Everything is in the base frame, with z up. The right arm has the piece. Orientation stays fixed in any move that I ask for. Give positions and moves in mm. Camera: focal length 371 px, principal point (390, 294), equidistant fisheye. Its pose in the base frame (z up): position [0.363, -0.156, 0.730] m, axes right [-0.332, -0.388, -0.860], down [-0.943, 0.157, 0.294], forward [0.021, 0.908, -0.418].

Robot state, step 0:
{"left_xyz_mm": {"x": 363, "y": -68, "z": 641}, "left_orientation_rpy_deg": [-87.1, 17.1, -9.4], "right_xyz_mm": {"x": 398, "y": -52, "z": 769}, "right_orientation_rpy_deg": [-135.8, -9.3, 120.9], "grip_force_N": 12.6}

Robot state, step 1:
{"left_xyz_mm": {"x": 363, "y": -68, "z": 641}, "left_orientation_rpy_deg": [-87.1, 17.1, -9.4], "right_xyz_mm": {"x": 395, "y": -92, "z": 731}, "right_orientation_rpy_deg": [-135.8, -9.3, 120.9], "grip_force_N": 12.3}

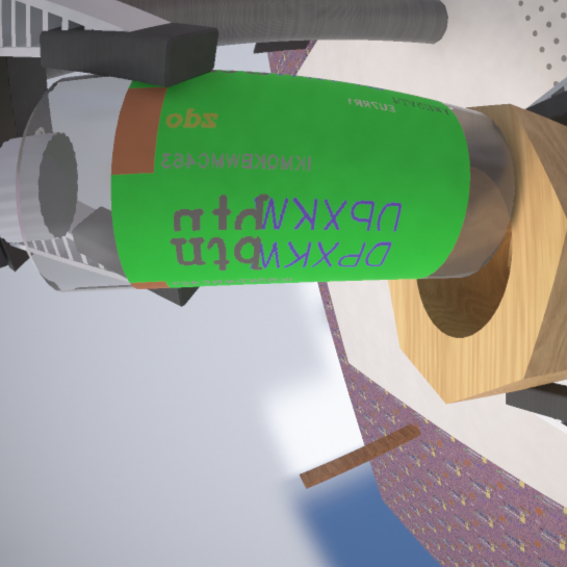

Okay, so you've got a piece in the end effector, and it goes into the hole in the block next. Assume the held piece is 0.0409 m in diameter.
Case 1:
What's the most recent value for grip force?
12.3 N
